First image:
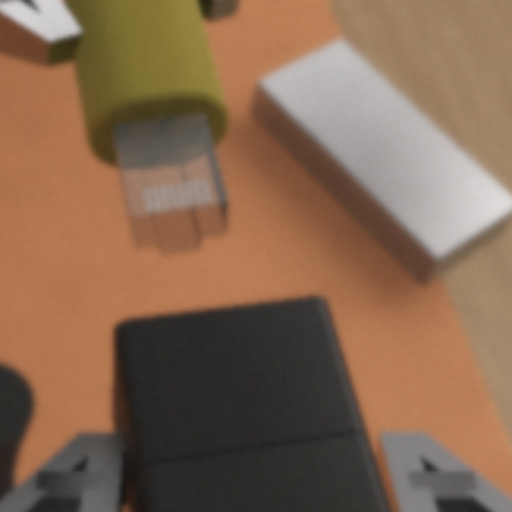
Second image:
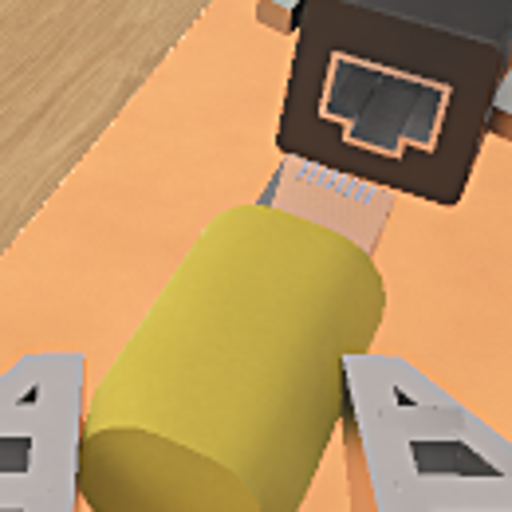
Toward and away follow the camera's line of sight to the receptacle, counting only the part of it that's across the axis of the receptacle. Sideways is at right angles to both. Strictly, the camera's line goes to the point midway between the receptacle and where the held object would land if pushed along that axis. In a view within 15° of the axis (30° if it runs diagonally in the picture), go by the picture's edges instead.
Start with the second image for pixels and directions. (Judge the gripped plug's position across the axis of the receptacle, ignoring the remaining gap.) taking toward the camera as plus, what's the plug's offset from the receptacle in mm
-1.6 mm
